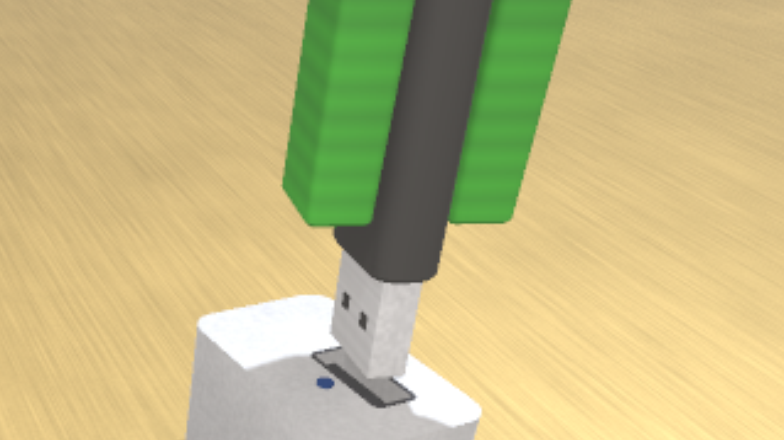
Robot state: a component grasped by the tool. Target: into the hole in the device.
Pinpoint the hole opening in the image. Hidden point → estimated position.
(361, 375)
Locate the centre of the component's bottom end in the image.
(365, 354)
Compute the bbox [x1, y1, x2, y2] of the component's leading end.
[328, 331, 405, 380]
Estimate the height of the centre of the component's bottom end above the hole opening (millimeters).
3 mm
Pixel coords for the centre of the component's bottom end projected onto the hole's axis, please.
(366, 354)
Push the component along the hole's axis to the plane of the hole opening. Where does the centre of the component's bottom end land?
(361, 375)
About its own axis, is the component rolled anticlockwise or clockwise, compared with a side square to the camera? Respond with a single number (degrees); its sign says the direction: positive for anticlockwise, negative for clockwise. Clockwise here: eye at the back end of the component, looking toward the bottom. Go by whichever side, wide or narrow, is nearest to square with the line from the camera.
26
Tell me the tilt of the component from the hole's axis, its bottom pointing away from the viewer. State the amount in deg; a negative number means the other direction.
-2
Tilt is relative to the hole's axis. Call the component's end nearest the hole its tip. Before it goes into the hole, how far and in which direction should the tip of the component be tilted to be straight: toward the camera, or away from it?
2° away from the camera
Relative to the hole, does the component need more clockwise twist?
No.
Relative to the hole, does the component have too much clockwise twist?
Yes.
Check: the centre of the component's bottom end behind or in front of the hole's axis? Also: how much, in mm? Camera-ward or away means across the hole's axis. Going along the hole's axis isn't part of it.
0 mm
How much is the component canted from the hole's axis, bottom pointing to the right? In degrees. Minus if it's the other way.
2
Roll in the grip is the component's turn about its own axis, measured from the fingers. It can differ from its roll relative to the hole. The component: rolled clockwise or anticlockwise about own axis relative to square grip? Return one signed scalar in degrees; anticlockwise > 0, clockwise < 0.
4
